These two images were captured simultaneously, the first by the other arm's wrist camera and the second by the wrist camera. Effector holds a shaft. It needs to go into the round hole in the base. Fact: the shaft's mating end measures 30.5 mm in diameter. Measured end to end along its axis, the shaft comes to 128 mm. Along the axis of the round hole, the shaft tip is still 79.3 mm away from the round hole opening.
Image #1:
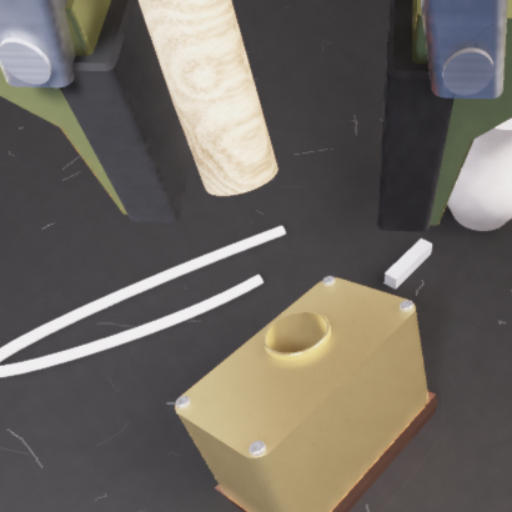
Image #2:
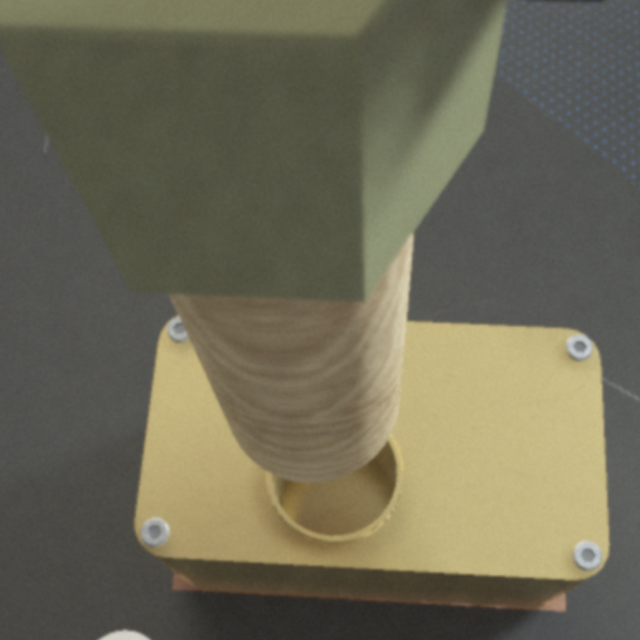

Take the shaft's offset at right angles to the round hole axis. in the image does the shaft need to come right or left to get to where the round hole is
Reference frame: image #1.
right
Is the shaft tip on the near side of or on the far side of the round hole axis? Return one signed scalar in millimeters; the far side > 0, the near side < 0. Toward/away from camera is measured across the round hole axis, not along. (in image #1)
5
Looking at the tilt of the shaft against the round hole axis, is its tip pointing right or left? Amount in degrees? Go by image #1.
Left, 1 deg
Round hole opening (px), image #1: (296, 332)
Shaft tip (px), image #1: (241, 177)
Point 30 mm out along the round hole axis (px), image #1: (279, 281)
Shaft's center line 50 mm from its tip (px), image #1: (197, 41)
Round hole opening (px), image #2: (334, 471)
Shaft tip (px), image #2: (312, 396)
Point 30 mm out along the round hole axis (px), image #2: (330, 441)
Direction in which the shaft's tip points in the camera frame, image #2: [0.03, 0.41, 0.91]
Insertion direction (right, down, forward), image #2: [0.02, 0.41, 0.91]
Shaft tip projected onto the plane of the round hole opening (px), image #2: (326, 489)
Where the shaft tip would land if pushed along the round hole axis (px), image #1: (292, 327)
